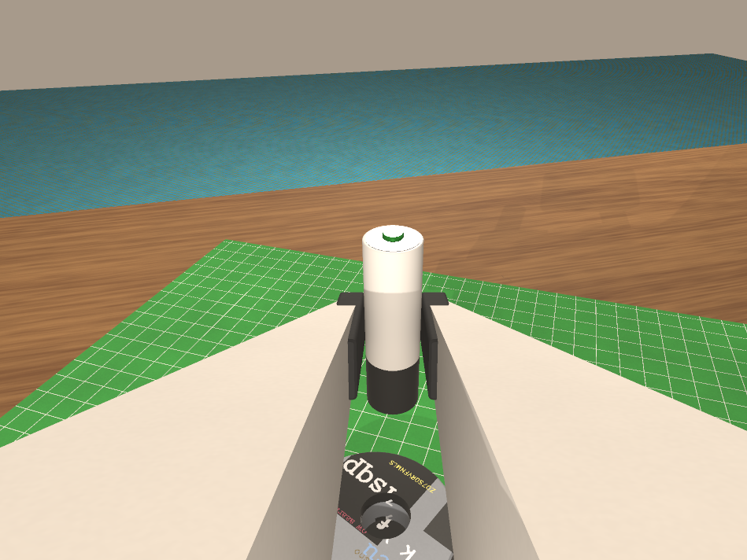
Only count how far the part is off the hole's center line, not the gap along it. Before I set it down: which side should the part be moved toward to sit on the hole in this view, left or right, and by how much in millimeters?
Left, 2 millimeters
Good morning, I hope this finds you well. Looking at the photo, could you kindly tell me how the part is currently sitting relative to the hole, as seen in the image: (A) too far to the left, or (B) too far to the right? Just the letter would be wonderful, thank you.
B
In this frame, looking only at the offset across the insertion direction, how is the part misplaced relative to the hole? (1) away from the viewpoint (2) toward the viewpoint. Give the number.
1
